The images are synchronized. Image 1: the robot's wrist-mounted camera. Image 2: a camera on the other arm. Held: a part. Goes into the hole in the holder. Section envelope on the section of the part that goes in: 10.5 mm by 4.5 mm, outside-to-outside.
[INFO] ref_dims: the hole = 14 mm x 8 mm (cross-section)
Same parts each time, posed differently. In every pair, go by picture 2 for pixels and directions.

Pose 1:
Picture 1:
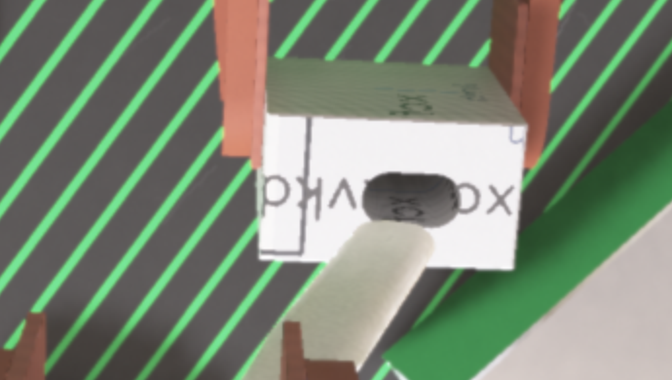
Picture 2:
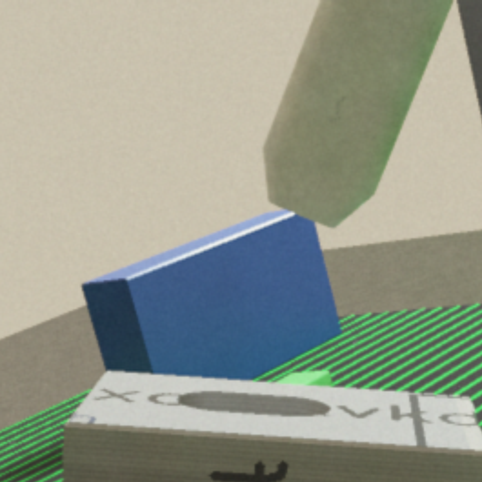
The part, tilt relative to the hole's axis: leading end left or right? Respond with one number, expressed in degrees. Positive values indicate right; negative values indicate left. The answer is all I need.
-18.1
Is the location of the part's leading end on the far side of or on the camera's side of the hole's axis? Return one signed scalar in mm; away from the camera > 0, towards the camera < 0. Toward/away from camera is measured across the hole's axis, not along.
-1.1
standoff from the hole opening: 17.4 mm

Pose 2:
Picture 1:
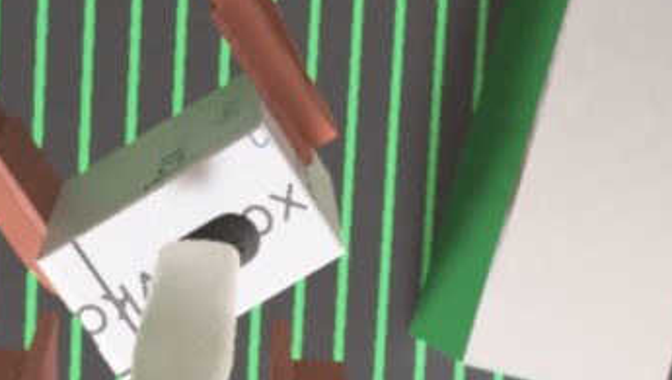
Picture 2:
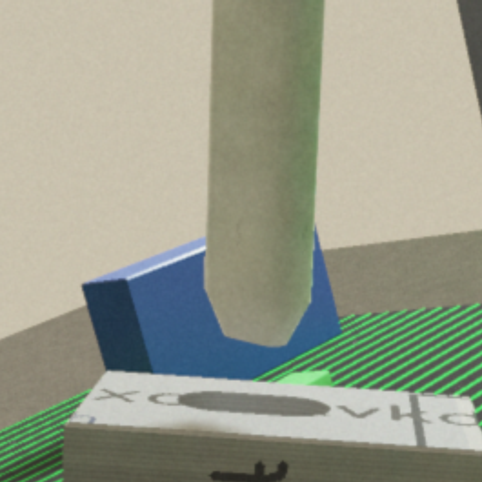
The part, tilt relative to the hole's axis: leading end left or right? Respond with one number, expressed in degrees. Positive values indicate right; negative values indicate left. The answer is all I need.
1.0
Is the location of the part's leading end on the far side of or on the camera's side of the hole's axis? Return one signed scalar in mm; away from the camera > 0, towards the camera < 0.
-2.9
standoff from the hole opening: 6.5 mm

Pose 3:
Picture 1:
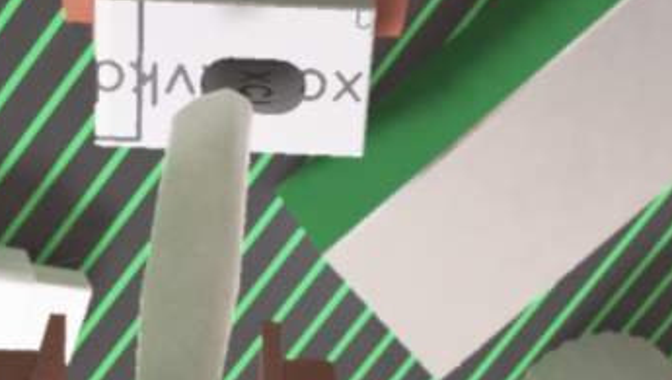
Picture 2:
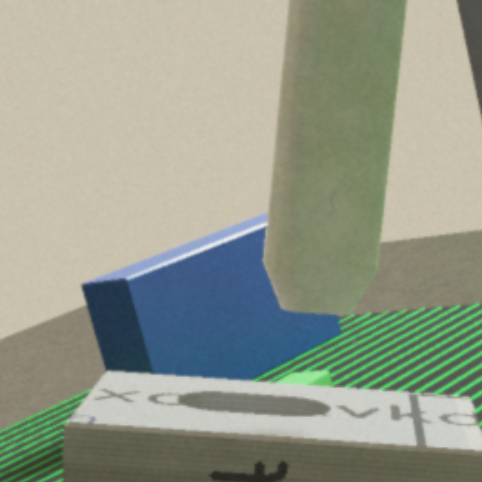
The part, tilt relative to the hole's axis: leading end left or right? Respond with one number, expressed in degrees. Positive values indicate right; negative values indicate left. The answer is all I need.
-2.2
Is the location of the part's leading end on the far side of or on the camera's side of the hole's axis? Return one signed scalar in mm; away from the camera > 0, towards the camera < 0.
-1.7
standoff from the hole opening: 9.1 mm

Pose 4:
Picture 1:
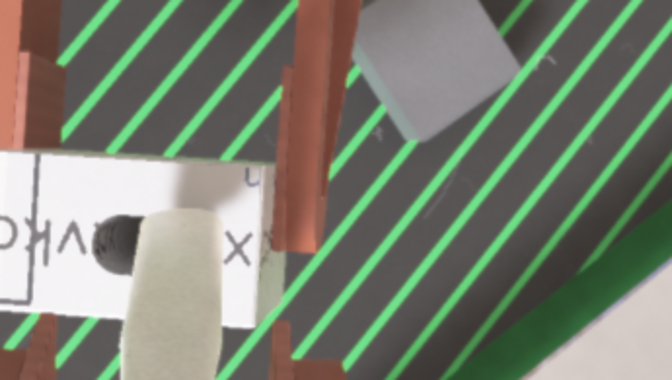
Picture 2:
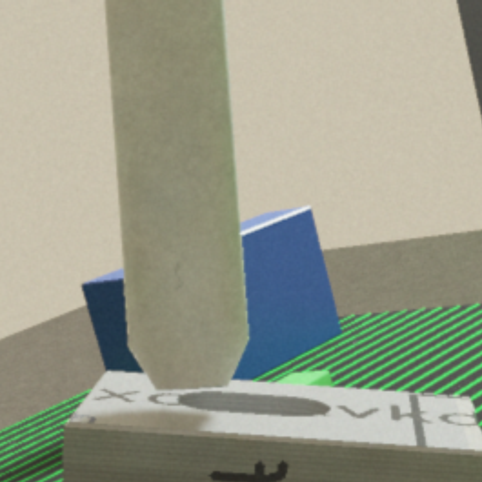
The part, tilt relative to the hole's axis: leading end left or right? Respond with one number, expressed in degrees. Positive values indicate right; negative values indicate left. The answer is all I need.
7.0
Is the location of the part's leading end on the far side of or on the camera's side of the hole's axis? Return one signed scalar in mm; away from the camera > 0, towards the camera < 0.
-3.7
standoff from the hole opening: 1.9 mm
